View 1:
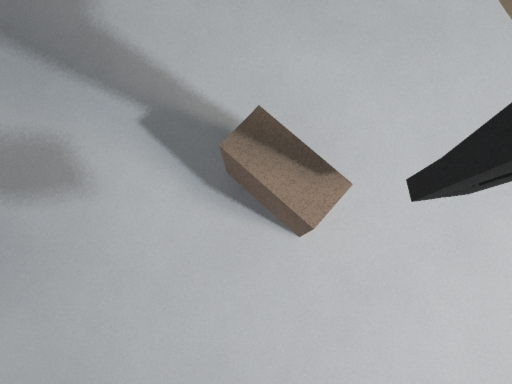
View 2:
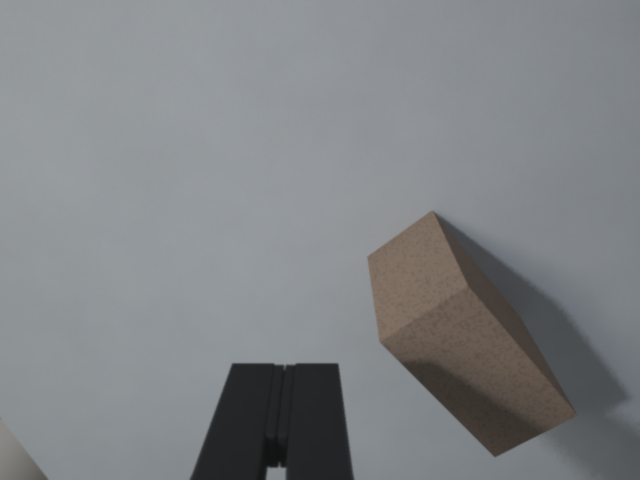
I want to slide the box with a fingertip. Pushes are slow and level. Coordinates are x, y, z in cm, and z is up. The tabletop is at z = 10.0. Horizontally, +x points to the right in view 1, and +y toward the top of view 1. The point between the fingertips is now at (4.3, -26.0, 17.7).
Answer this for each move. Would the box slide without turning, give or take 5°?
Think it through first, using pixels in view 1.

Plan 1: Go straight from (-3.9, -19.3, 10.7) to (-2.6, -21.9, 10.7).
Center of mass: (281, 177)
Path: (242, 111) to (262, 150)
Looking along the push, its line passes 0.1 cm left of the center of mass.
That leaves almost no lever to turn it.
Answer: Yes
